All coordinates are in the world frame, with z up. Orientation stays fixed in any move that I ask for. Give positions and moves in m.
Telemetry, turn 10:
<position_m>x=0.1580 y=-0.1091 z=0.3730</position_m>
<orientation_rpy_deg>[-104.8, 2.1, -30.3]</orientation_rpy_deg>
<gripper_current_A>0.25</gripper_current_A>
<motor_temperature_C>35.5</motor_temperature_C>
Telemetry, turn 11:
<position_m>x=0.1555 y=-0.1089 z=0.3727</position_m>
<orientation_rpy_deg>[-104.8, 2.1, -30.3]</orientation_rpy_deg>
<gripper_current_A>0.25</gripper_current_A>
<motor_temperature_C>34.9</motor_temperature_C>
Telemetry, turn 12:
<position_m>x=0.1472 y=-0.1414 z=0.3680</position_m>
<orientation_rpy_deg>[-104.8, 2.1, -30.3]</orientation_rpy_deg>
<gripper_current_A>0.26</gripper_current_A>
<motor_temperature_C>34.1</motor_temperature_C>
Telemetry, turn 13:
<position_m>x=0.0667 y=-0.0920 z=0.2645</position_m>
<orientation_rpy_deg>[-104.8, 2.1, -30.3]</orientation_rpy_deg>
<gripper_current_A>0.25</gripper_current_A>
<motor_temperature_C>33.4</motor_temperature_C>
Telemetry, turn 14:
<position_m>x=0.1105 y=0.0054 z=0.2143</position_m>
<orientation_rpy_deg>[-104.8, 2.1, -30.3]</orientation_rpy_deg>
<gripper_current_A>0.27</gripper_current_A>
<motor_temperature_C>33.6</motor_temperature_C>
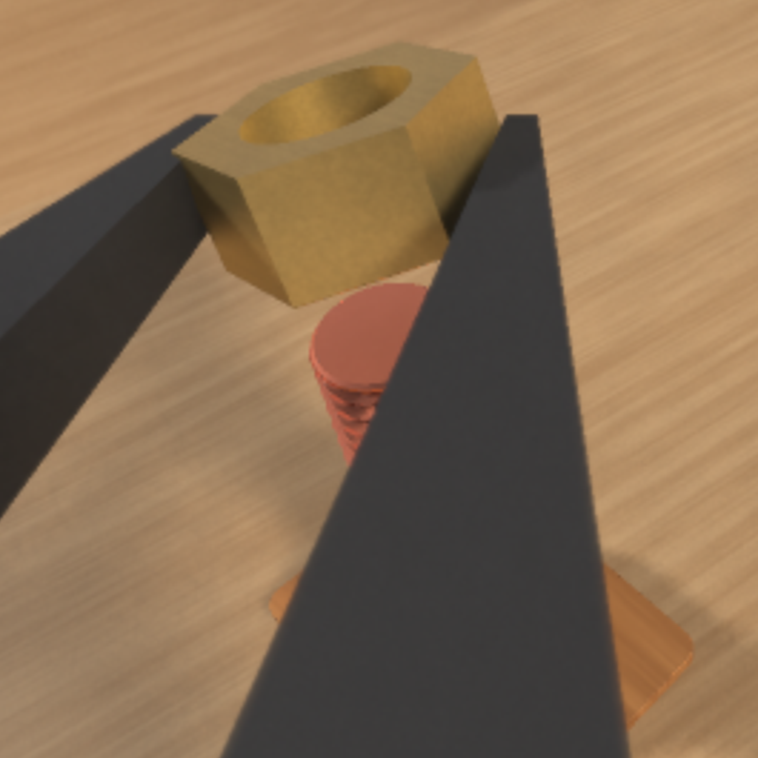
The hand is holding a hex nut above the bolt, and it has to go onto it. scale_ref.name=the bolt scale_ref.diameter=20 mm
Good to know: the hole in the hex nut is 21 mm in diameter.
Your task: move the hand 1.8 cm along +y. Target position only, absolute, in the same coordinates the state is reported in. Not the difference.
x=0.1105 y=0.0234 z=0.2143
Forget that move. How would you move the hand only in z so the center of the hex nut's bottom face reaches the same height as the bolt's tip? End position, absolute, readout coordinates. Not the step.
x=0.1105 y=0.0054 z=0.1947
